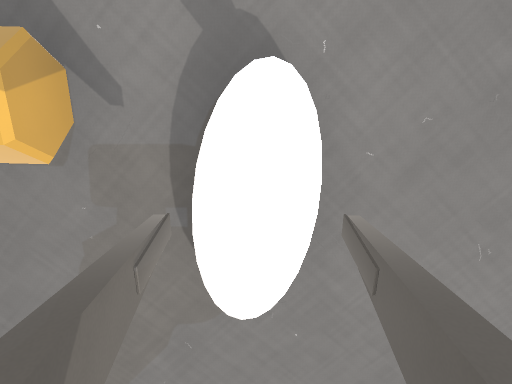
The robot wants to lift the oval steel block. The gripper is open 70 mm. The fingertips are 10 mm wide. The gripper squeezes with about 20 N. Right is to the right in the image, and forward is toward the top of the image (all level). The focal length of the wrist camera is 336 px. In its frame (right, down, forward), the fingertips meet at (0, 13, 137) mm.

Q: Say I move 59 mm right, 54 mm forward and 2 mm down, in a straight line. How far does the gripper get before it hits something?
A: All the way

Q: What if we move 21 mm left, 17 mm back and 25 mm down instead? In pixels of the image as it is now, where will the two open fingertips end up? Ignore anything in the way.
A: (143, 232) and (284, 233)

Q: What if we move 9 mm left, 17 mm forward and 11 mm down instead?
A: (151, 175) and (317, 176)

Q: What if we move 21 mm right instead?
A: (221, 224) and (393, 225)

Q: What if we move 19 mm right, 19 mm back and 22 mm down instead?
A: (222, 239) and (366, 240)

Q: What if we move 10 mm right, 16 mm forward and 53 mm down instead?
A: (211, 154) and (341, 154)
